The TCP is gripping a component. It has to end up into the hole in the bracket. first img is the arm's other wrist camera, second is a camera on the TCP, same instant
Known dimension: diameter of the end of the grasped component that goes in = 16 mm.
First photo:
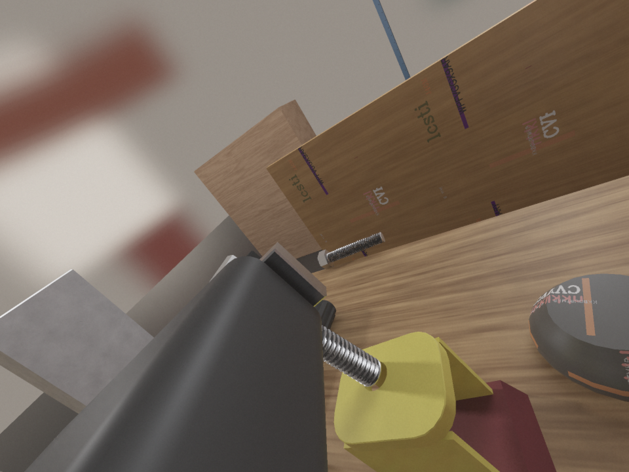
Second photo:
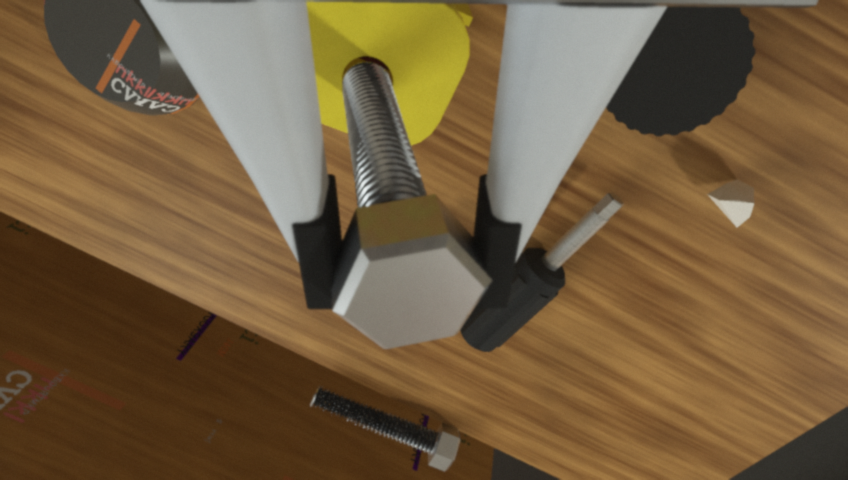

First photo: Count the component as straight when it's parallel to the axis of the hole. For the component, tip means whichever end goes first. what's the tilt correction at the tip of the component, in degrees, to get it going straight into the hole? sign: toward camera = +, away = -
-4°

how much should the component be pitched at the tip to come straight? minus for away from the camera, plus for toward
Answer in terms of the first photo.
-4°

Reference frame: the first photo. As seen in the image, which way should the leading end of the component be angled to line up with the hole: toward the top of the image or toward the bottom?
bottom
